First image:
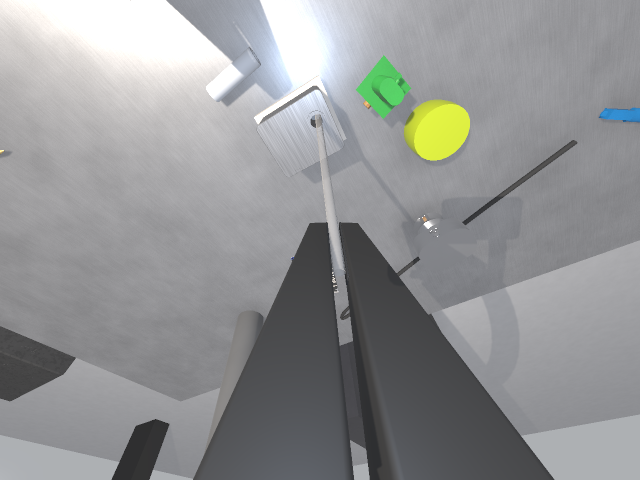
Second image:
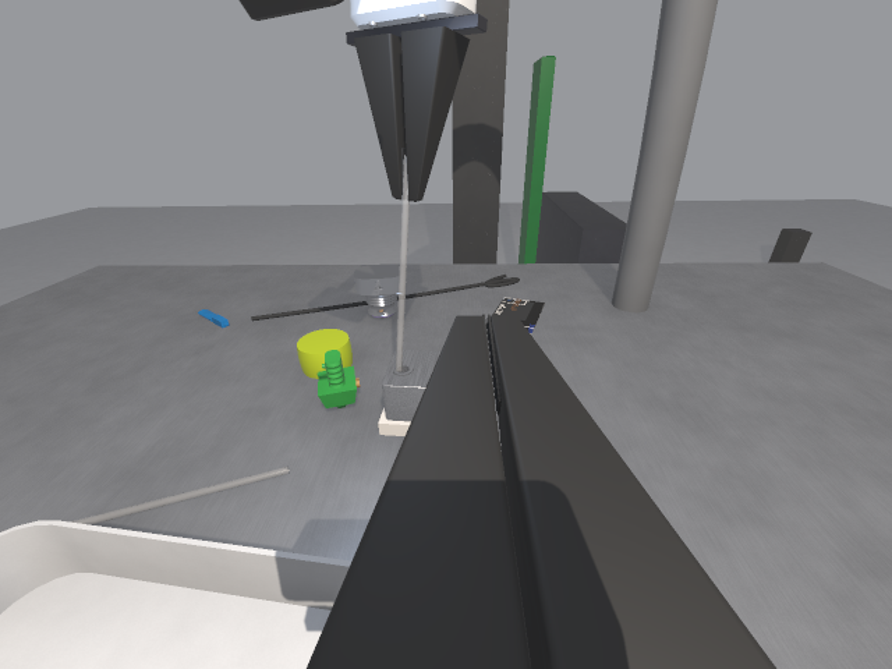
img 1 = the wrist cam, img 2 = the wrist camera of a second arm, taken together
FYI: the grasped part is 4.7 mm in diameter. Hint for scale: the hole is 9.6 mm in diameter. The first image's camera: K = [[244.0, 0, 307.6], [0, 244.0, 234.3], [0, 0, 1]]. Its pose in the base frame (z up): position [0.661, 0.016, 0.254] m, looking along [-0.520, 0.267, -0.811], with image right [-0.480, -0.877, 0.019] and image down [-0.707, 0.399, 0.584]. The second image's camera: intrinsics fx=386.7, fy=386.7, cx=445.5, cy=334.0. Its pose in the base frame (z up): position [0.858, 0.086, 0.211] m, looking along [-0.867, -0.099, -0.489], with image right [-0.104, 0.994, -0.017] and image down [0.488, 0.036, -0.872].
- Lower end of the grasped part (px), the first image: (318, 116)
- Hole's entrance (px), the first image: (316, 121)
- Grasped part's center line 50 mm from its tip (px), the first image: (322, 146)
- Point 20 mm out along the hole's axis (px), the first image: (317, 127)
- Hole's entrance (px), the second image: (402, 369)
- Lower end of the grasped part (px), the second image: (398, 370)
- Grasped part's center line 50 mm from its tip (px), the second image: (401, 306)
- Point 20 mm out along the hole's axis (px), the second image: (401, 346)
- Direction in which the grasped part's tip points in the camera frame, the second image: [-0.08, 0.93, 0.35]
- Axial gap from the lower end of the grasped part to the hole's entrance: 0.6 mm
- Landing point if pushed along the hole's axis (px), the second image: (398, 370)
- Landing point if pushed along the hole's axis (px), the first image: (317, 116)
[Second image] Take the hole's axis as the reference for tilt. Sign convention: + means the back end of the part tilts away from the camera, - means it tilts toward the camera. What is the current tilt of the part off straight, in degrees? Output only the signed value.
+8
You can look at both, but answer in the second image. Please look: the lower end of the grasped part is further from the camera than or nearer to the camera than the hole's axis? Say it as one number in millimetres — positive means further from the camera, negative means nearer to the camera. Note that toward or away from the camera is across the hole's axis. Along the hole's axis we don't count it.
-1.8
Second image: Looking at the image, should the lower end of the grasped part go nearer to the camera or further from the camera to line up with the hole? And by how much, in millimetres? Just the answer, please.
Further, 1.8 mm
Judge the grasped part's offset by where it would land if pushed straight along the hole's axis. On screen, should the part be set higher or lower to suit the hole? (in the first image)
lower
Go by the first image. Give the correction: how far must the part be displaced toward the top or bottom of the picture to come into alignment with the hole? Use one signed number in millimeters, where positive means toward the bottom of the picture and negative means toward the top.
+3.5 mm
